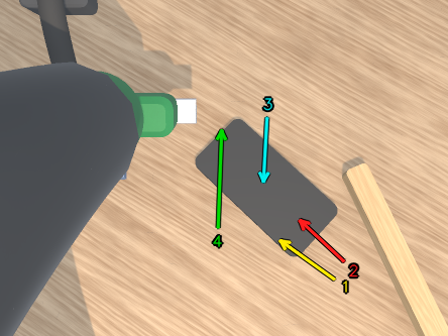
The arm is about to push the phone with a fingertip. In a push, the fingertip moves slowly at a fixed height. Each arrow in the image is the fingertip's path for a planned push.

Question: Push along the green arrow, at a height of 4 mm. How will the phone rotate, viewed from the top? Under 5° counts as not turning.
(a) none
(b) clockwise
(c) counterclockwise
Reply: b

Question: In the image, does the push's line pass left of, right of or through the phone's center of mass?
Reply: Left of it

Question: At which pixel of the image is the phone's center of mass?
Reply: (265, 186)

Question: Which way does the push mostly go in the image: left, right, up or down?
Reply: up
